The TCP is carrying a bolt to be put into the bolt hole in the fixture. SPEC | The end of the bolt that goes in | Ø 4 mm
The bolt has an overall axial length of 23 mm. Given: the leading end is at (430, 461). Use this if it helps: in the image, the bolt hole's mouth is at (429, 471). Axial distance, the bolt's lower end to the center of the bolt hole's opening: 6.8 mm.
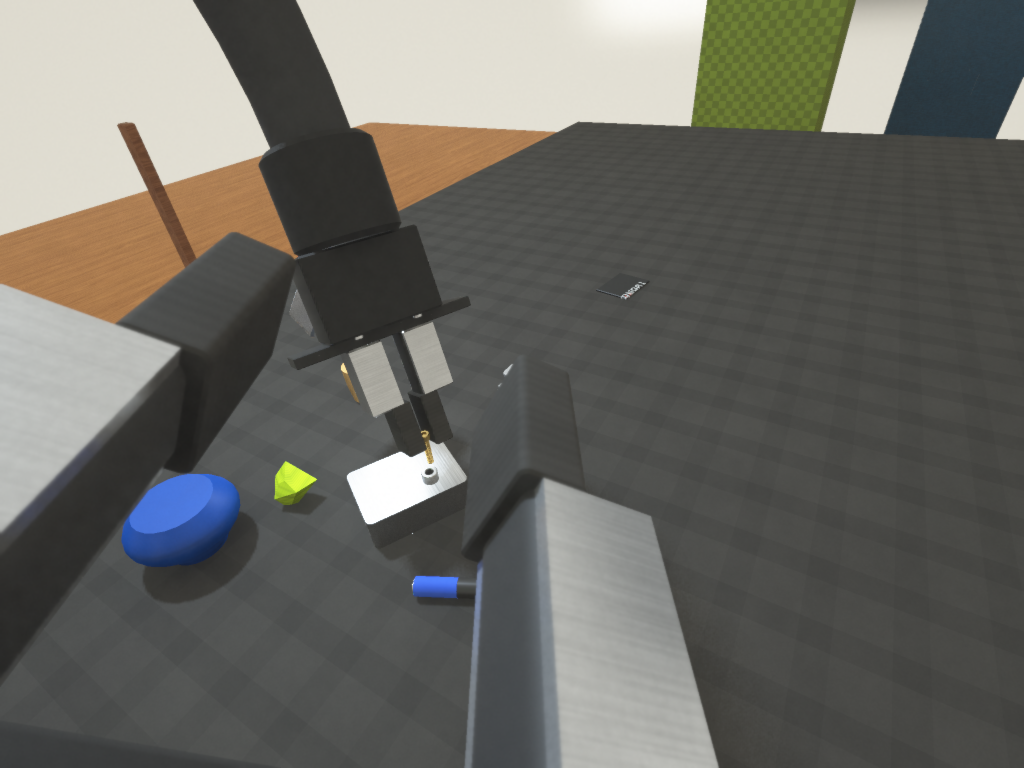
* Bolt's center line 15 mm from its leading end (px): (426, 443)
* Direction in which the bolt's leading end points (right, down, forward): [0.08, 0.79, 0.60]
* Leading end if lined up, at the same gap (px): (427, 463)
